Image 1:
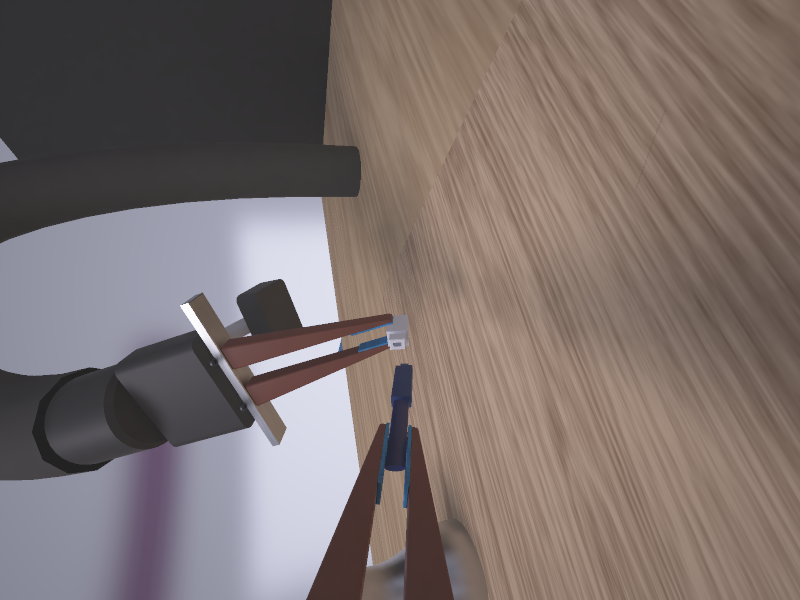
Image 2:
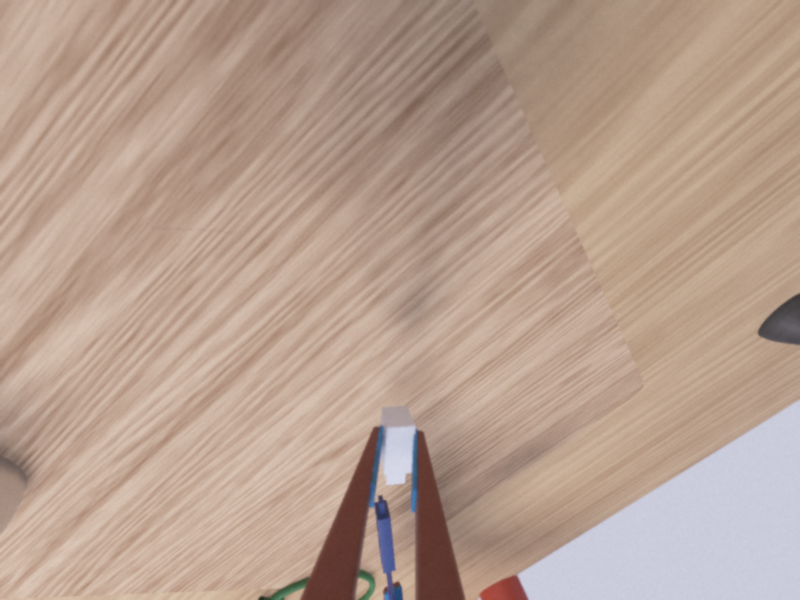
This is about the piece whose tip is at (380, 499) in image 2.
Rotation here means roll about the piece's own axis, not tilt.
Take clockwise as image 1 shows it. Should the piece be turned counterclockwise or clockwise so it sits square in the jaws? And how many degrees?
7 deg clockwise
